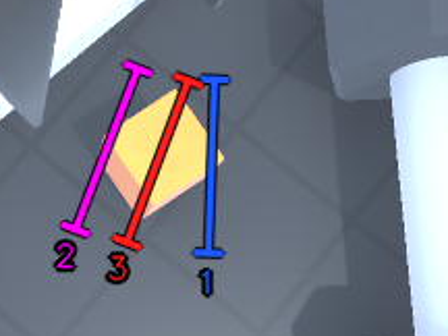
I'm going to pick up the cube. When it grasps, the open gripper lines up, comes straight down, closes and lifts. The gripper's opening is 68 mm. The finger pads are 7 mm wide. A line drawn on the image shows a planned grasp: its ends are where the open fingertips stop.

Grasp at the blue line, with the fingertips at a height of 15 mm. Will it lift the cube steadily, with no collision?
No.
